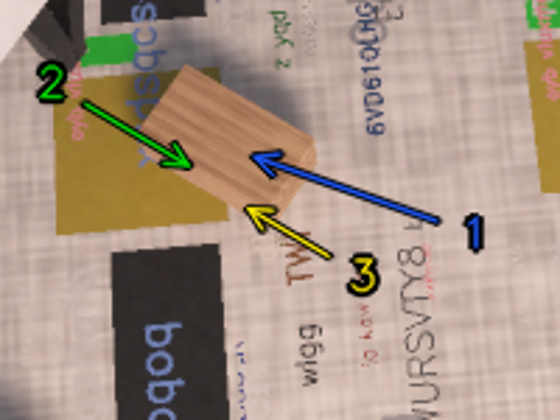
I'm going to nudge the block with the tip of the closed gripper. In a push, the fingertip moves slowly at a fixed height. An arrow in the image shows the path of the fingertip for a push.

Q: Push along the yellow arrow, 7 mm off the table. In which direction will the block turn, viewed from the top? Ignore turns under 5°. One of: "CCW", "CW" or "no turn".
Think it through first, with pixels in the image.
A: The push goes from [329, 256] to [248, 208].
In the image, it goes mostly left.
The center of mass is at [228, 147]. Projected to the push's height, it's at [229, 151].
The push's line passes below the center of mass.
Pushing left, below the center of mass, turns it clockwise.
Answer: CW
